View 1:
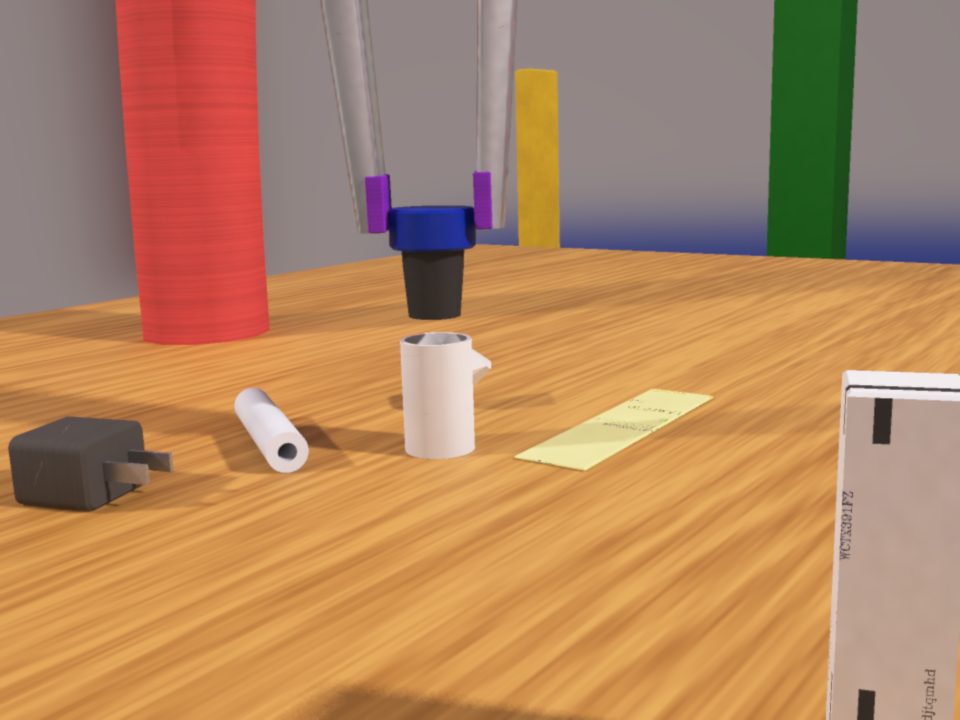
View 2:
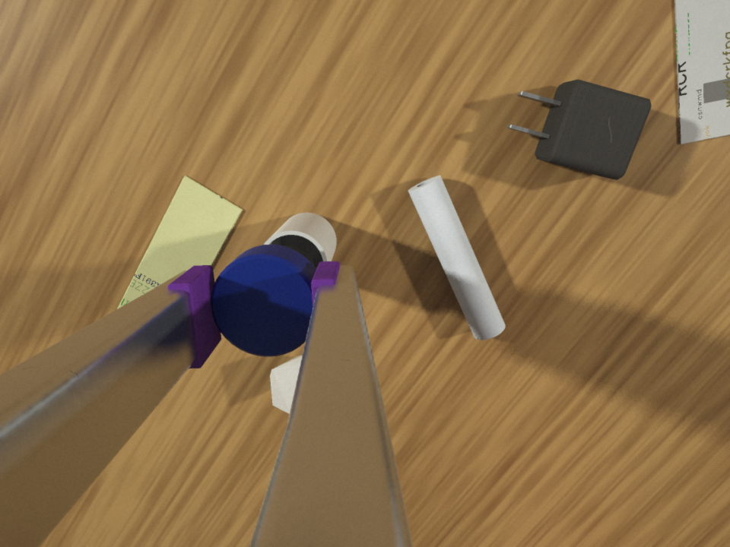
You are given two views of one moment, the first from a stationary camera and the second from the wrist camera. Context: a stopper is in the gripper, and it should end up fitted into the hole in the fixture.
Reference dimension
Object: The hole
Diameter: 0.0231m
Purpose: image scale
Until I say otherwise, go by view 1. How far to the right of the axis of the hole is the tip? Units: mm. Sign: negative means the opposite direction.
0
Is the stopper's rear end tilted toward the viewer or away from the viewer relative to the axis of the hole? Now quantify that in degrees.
0°
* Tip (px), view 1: (434, 315)
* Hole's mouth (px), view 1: (435, 338)
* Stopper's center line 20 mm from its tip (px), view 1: (433, 260)
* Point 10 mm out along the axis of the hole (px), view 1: (434, 311)
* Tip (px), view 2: (288, 271)
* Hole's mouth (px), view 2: (292, 265)
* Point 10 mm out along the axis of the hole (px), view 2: (287, 272)
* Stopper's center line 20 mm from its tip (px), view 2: (277, 288)
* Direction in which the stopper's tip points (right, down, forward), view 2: [0.04, -0.28, 0.96]
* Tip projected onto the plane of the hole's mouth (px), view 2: (292, 264)
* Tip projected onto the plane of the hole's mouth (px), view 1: (435, 339)
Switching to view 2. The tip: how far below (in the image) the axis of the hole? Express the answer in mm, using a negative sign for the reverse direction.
0
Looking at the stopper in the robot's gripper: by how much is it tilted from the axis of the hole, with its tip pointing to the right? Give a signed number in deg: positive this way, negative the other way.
1
